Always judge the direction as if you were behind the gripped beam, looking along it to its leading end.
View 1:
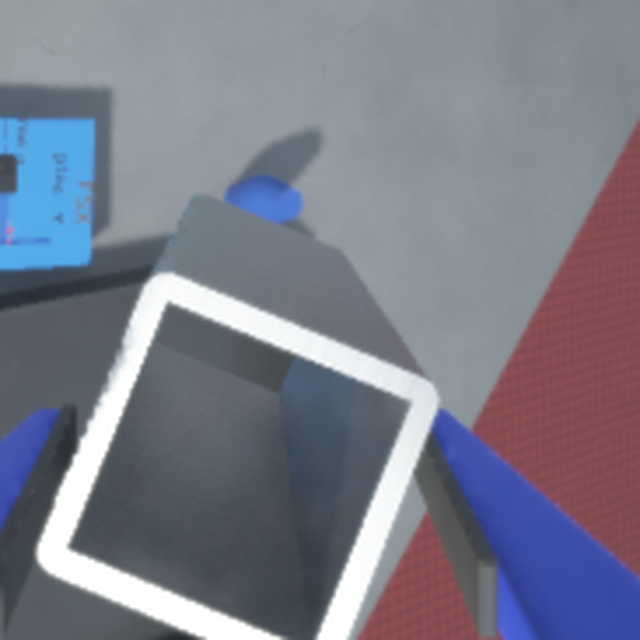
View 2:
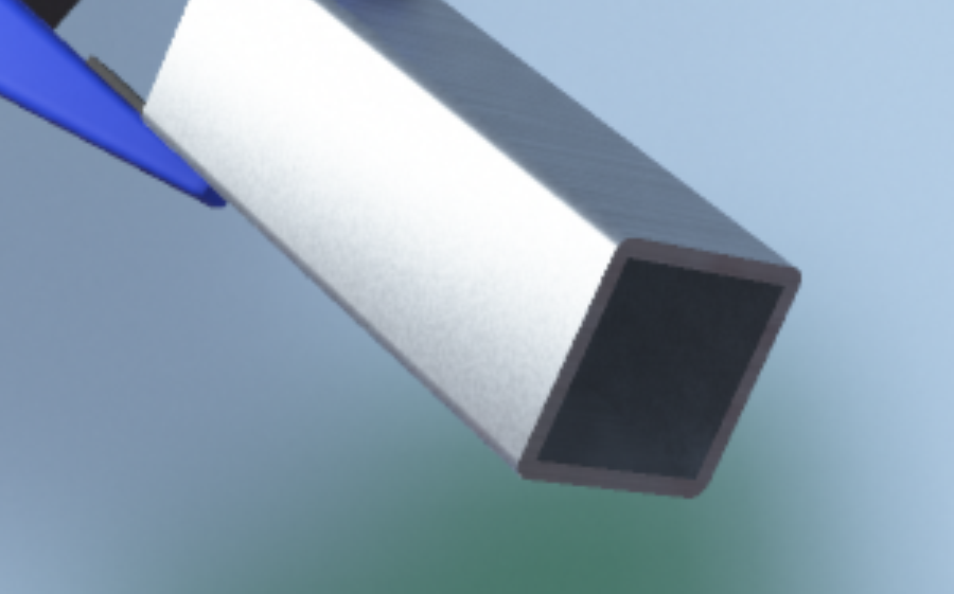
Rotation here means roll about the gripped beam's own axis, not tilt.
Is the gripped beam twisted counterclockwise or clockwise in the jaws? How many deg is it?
clockwise, 22°

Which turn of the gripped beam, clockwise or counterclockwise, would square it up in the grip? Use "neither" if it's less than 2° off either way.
counterclockwise
